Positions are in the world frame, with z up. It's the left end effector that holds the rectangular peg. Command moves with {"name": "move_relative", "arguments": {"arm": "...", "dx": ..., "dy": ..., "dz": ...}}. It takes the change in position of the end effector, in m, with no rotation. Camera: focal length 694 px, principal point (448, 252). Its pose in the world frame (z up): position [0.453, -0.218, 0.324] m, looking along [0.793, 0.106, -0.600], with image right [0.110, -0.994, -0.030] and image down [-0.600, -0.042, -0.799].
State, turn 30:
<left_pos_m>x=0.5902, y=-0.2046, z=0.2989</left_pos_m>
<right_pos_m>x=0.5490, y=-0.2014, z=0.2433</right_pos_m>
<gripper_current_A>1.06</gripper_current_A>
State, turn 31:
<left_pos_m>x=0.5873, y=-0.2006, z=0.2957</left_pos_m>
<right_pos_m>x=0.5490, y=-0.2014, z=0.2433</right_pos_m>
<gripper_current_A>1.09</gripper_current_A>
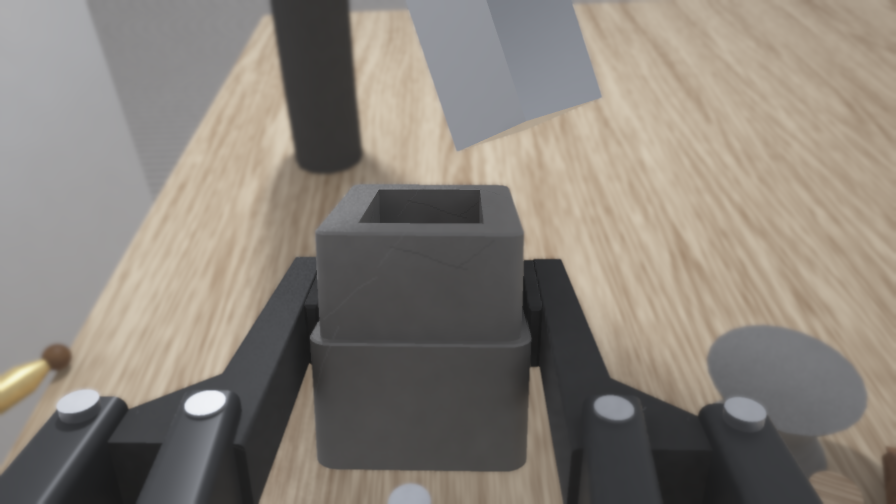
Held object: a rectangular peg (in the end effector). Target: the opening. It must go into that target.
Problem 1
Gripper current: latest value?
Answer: 1.09 A
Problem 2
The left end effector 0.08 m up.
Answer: {"name": "move_relative", "arguments": {"arm": "left", "dx": 0.0000, "dy": 0.0000, "dz": 0.0800}}
